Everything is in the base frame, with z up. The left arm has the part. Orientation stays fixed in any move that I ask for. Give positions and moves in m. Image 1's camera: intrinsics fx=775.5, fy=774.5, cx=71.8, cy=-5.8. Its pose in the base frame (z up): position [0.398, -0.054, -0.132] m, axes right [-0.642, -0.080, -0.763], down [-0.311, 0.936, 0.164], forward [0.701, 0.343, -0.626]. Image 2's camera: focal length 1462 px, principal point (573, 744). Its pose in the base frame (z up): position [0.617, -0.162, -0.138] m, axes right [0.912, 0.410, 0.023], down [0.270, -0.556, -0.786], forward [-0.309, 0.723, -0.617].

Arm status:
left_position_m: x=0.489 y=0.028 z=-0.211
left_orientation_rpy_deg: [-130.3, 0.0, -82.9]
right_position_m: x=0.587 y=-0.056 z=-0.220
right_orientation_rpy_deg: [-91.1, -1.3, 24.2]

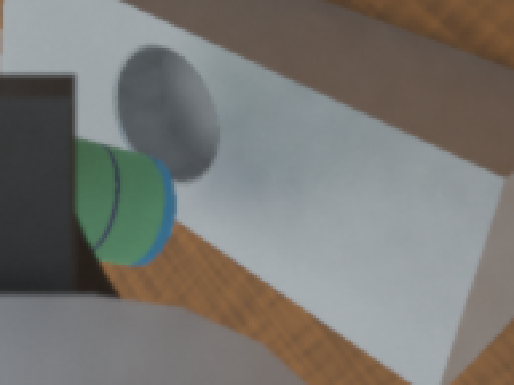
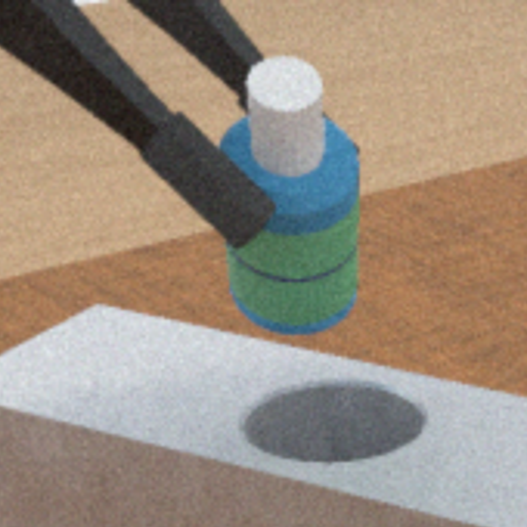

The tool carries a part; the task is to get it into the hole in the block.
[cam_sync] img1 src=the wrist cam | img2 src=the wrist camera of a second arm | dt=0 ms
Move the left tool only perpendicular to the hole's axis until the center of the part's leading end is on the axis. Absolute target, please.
x=0.502 y=0.017 z=-0.211

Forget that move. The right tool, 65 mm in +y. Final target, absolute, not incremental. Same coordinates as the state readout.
x=0.587 y=0.009 z=-0.220
